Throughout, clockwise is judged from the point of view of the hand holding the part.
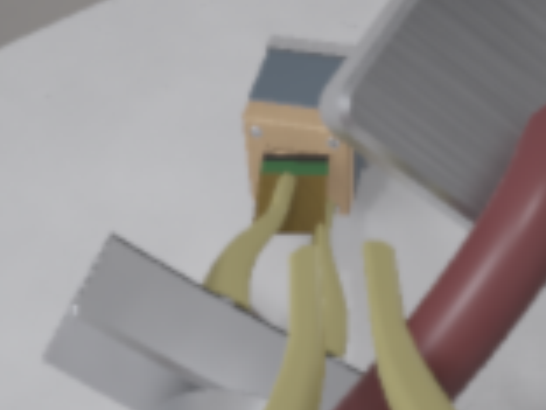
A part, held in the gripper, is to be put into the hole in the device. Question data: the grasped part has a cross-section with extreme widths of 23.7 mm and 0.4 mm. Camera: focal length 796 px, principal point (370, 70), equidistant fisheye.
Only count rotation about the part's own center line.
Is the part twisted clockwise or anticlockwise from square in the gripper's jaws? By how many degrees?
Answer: Anticlockwise, 31.8°
